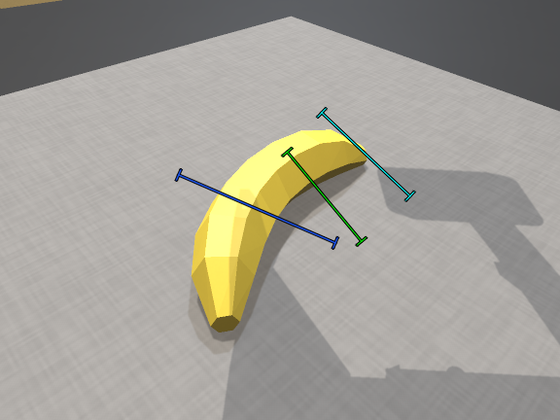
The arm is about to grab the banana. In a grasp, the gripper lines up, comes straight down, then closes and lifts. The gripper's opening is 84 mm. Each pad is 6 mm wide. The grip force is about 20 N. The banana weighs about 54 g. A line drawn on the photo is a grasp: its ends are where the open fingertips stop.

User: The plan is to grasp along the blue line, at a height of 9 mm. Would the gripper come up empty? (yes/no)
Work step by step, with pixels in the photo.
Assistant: Open fingertips: [178, 174] and [335, 242]
Way in: clear.
The fingers overlap it by 16 mm from their tips.
Width at the pads: 29 mm
Once gripped, the pads press on it about 5° from head-on.
Weight: about 54 g
Center of mass: [272, 194], 10 mm horizontally from the middle of where it's gripped
The pads can hold that.
Answer: no
